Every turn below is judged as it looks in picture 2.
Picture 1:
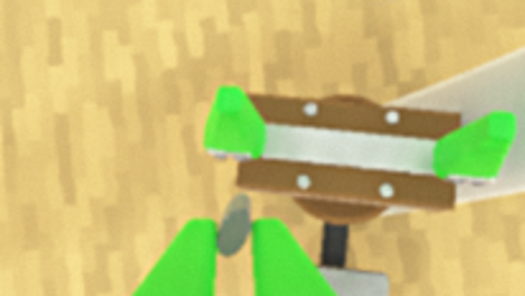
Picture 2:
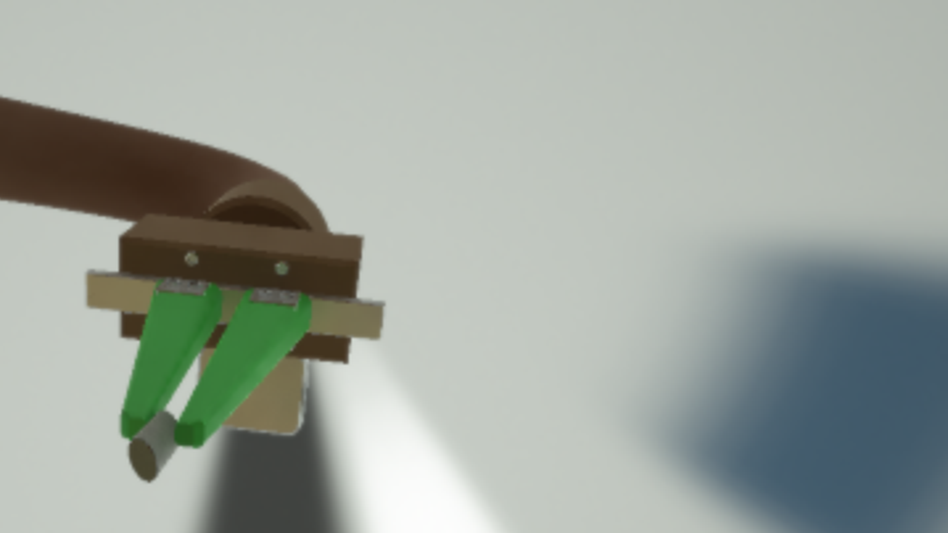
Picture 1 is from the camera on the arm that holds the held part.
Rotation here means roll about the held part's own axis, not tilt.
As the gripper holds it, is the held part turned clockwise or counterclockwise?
Counterclockwise
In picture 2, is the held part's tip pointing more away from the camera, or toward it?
Toward
